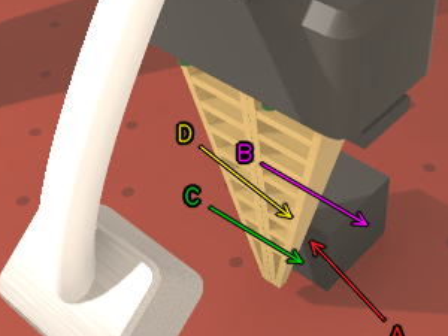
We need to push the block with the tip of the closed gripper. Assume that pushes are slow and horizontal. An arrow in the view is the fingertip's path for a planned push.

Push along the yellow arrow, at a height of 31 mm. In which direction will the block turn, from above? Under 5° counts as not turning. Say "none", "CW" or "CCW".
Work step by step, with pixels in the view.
The push goes from (200, 146) to (290, 216).
In the view, it goes mostly right.
The center of mass is at (330, 217). Projected to the push's height, it's at (331, 195).
The push's line passes below the center of mass.
Pushing right, below the center of mass, turns it counterclockwise.
Answer: CCW
